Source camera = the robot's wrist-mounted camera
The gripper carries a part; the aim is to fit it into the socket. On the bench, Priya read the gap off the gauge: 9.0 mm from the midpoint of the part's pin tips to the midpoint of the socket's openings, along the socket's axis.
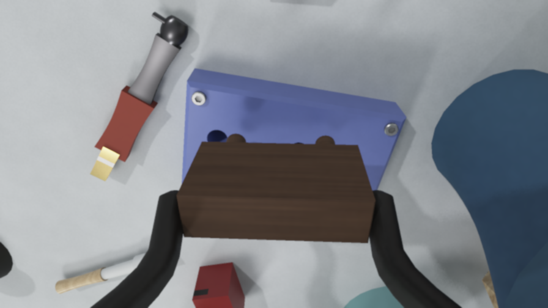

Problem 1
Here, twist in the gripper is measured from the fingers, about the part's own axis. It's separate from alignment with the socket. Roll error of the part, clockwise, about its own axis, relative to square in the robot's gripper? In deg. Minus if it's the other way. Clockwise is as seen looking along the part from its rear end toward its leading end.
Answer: 0
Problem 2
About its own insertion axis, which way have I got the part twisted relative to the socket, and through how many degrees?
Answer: Counterclockwise, through 10 degrees.
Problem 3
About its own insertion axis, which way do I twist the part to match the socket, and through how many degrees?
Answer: Clockwise, through 10 degrees.
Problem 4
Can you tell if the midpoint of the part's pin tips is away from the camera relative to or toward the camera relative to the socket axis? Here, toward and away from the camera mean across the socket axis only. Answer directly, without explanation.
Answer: Toward
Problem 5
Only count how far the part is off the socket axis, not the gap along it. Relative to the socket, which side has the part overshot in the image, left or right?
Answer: Right
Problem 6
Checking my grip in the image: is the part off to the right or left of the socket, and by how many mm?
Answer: Right, 9.1 mm
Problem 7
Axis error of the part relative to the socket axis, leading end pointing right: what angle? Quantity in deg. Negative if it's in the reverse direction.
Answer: 3
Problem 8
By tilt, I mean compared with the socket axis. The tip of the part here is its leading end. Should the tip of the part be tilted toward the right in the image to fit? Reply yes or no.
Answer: no
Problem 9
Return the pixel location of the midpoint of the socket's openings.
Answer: (258, 145)
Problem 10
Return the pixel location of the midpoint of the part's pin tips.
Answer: (280, 142)
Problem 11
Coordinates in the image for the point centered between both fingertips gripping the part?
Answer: (276, 195)
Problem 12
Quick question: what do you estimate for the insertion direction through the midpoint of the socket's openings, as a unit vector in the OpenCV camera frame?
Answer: [0.00, -0.52, 0.86]
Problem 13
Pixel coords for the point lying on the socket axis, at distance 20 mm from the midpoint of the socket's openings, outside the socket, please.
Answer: (256, 171)
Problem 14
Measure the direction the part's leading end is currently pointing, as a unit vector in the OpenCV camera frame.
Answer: [0.05, -0.51, 0.86]
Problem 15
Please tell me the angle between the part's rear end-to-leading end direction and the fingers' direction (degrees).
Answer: 26°
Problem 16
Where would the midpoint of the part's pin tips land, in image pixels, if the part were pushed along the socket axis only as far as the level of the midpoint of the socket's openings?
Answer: (280, 132)
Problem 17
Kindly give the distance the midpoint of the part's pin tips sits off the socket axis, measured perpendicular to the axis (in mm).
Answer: 11.3 mm
